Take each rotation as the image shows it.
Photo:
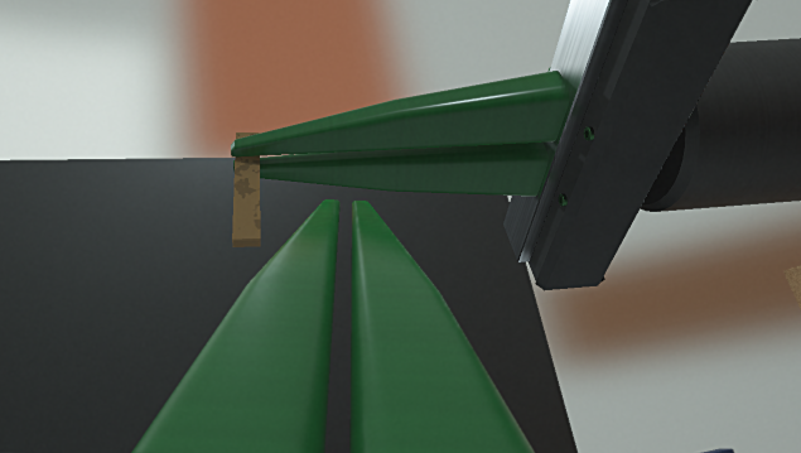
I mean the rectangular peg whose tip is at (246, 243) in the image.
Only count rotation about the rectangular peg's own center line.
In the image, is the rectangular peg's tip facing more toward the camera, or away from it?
Toward

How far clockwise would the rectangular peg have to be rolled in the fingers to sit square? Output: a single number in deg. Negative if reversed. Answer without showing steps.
-5
